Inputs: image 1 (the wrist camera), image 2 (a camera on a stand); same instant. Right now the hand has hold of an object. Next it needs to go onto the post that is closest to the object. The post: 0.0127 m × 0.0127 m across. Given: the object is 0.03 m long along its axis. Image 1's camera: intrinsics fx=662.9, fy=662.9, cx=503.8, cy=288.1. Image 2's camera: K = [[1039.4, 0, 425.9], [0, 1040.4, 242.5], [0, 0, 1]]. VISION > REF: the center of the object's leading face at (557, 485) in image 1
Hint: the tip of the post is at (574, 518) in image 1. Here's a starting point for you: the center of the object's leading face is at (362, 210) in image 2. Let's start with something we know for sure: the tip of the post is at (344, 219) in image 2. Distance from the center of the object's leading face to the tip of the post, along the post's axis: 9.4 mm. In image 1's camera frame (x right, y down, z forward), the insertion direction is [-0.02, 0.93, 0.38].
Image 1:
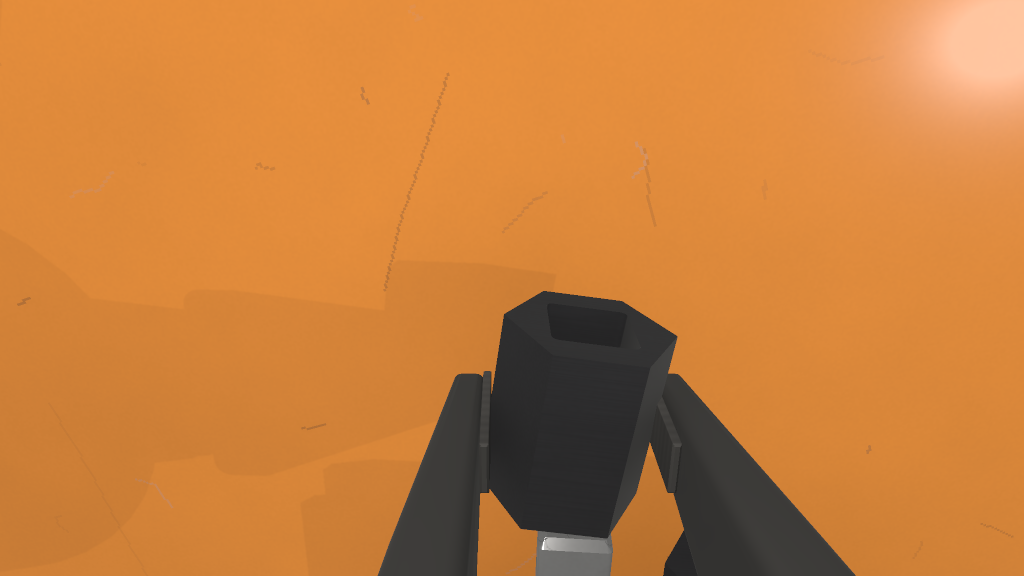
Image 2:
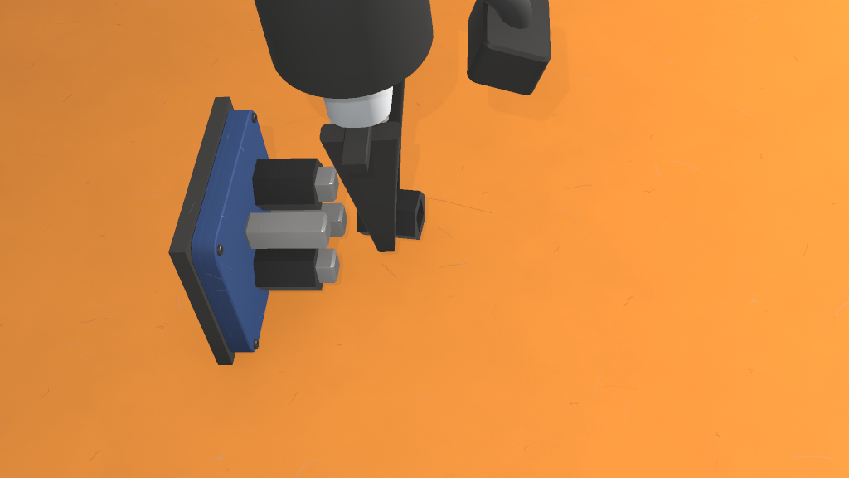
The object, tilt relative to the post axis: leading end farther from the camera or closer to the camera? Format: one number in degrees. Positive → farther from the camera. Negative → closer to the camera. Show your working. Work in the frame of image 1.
If it were straight, the object would be seen about 52° from end-on
It's seen about 53° from end-on
Its back end leans 53 - 52 = 1° farther from the camera, so its leading end points closer to the camera
=> -1
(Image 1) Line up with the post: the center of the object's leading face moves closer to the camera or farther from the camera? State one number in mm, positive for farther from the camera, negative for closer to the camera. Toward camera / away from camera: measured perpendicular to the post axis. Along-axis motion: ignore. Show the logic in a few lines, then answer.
Image 1: leading end at (557, 485), post at (574, 518)
Image 2: leading end at (362, 210), post at (344, 219)
Let g be the gap along the axis, d the offset away from image 1's camera, and s the offset to the right in image 1
s ≈ -3.3 mm
In image 1 it looks 4.9 mm out along the axis: 0.76 g + 0.65 d + 0.01 s = 4.9
In image 2 it looks -4.6 mm across the axis (down is positive): 0.72 d + 0.7 s = -4.6
Solving: g = 9.2 mm, d = -3.2 mm
=> 3.2
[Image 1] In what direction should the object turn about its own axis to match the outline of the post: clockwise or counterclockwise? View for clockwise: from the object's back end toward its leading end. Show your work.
Across its leading end, its midline runs from (483, 477) to (631, 494)
Matched to the post, that would run from (484, 474) to (631, 497)
So it's rolled about 3° counterclockwise
=> Clockwise
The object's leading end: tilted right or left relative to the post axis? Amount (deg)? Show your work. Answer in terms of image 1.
Leading end at (557, 485)
30 mm back along its center line: (591, 325)
If it were straight, that would be at (568, 323)
The difference has a component of 23.4 px right
At about 6.66 px/mm, that's 23.4 / 6.66 = 3.5 mm
Its back end leans asin(3.5 / 30) = 7° that way, so its leading end points left
=> Left, 7 degrees
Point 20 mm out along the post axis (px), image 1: (582, 422)
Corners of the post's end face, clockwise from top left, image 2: (344, 205), (347, 218), (344, 234), (341, 220)
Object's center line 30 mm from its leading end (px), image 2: (420, 215)
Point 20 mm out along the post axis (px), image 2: (383, 219)
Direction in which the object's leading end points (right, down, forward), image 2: [-0.98, -0.09, 0.19]
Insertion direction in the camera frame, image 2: [-0.99, 0.01, 0.12]
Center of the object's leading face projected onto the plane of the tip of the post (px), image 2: (344, 210)
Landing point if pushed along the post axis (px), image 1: (555, 529)
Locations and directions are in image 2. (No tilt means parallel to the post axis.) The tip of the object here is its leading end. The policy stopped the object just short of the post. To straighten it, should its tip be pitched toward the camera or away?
Its tip should be pitched toward the camera.
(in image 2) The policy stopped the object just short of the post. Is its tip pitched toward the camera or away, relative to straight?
Its tip is pitched away from the camera.
